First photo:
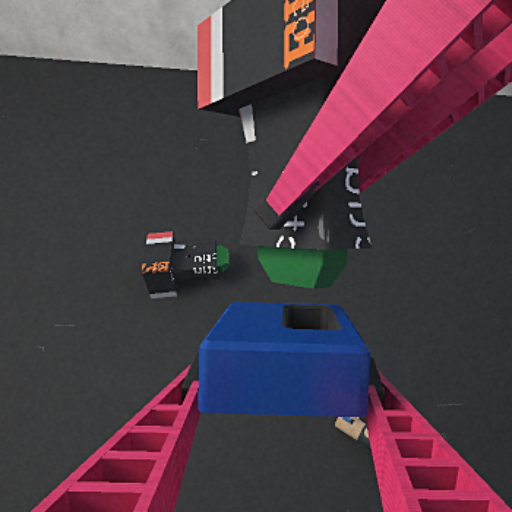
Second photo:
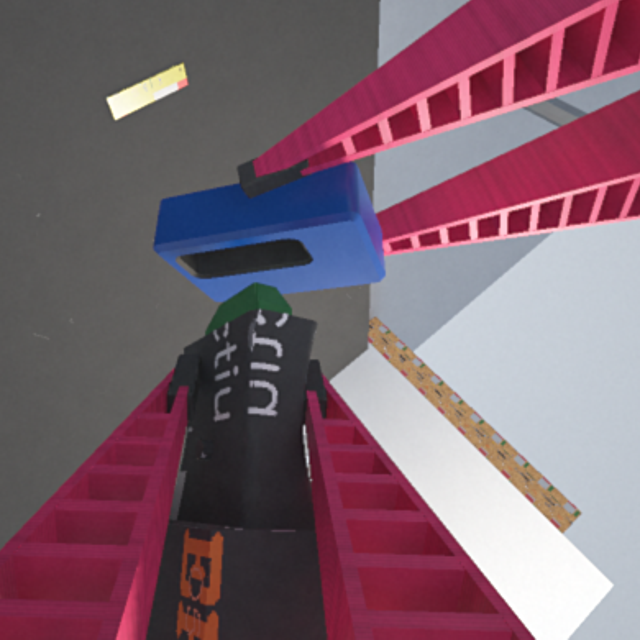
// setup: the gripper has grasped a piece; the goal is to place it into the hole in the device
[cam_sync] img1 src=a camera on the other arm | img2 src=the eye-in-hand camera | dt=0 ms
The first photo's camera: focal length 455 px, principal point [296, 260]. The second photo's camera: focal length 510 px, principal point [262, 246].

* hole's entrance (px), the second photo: [243, 260]
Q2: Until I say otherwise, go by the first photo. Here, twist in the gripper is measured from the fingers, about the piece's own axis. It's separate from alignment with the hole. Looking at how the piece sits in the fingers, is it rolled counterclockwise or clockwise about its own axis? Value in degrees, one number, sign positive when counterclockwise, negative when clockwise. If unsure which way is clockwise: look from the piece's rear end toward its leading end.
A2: -28
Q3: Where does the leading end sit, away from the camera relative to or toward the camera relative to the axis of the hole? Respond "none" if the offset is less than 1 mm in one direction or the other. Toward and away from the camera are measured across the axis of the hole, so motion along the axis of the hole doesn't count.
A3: none
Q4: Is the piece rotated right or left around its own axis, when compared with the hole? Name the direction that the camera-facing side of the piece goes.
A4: right
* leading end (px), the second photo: [246, 296]
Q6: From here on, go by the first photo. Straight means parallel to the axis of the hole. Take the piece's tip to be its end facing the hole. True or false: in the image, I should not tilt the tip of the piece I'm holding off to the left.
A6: False
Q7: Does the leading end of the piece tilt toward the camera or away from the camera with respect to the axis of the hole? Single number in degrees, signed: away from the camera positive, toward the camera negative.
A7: 0
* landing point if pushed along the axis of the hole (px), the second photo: [248, 265]
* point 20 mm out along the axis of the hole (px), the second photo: [239, 332]
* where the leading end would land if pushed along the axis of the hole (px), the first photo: [299, 315]
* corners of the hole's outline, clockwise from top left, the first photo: [286, 304], [327, 306], [338, 329], [285, 327]
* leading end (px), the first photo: [300, 284]
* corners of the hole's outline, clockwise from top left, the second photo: [175, 258], [296, 238], [312, 262], [199, 278]
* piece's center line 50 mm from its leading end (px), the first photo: [301, 110]
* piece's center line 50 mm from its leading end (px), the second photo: [236, 510]
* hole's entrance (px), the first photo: [309, 315]
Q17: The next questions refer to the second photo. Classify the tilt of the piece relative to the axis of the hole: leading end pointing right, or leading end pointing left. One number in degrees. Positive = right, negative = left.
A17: 0
